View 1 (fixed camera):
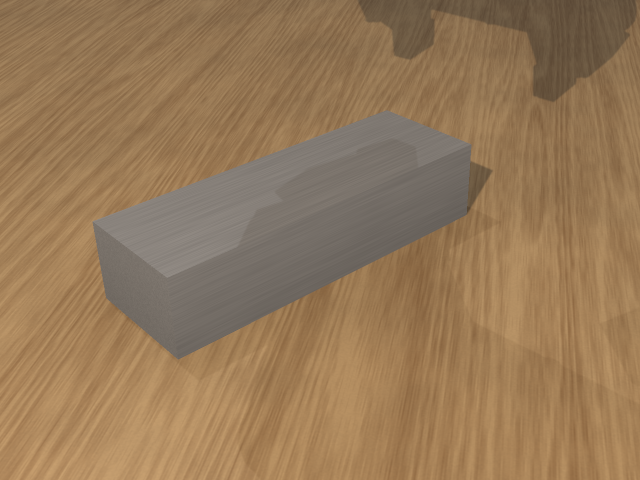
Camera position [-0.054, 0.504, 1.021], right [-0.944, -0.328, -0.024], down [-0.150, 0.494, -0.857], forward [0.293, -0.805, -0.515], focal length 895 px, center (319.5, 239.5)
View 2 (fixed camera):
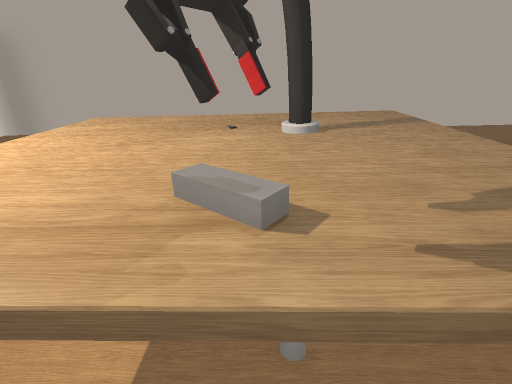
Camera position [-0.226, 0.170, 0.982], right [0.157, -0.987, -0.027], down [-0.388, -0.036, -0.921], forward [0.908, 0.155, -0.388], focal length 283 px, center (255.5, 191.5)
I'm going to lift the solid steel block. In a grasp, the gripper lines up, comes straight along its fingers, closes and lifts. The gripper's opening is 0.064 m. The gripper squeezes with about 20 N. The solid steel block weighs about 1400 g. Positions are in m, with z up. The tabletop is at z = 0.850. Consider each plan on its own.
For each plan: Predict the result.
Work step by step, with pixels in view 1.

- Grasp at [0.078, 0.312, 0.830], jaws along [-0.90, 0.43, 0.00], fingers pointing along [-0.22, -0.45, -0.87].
Open fingertips: [90, 346] and [206, 435]
Their height above the table: -0.020 m
Way in: a finger hits the table at [14, 314].
Answer: A finger hits the table on the way in.

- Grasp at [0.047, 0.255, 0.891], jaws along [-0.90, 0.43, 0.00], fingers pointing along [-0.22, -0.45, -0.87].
Open fingertips: [224, 131] and [357, 188]
Their height above the table: 0.041 m
Way in: clear.
Between the pads: nothing. They close 0.009 m short of it.
Answer: The fingers miss it, and close on air.

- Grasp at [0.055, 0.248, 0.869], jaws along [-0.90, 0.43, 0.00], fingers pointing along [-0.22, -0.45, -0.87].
Open fingertips: [220, 175] and [343, 234]
Their height above the table: 0.019 m
Way in: clear.
The fingers overlap it by 0.017 m from their tips.
Width at the pads: 0.045 m
Once gripped, the pads press on it head-on.
Weight: about 1400 g
Center of mass: [296, 217]
The pads can hold that.
Answer: It's held firmly, and lifts cleanly.
